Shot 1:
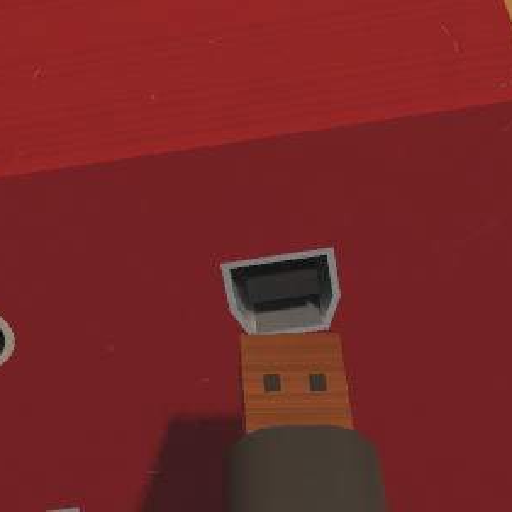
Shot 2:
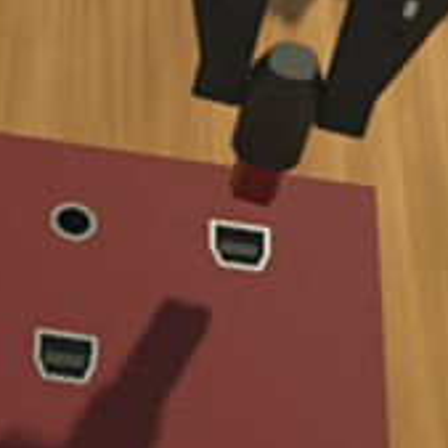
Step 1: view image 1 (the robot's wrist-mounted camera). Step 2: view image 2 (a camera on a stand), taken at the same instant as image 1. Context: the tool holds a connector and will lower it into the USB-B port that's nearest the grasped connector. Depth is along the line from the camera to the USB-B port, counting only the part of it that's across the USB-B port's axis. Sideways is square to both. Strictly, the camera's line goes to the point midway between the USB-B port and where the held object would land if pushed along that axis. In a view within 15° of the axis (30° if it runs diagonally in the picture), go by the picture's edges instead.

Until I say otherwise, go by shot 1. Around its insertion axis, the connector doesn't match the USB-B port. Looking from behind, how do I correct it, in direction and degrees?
Counter-clockwise by 10°
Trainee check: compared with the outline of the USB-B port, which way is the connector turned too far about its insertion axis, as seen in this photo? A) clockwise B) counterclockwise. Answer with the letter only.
A
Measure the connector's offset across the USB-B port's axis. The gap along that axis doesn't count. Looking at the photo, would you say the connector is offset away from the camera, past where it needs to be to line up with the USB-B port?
No
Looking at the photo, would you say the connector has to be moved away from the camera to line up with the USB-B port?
Yes
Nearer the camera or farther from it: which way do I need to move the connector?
Farther from it.
